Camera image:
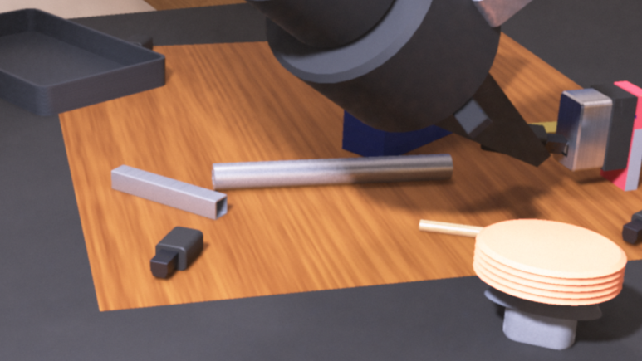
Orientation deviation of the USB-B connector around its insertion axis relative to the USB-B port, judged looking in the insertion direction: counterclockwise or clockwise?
clockwise
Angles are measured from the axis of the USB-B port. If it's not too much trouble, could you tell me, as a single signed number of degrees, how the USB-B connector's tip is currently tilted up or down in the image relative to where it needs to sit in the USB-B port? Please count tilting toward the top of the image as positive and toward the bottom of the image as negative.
-11°
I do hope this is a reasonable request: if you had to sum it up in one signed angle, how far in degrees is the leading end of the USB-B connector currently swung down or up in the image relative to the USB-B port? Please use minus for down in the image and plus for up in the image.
-11°
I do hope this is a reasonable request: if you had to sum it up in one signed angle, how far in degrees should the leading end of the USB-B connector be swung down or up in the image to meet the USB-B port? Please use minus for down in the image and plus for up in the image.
+11°
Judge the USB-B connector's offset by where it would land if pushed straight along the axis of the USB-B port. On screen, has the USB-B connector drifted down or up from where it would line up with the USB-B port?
Up
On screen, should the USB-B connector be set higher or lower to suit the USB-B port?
lower
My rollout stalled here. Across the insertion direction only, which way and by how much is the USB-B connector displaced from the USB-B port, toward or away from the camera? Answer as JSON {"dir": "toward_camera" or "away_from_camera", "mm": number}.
{"dir": "toward_camera", "mm": 3.3}
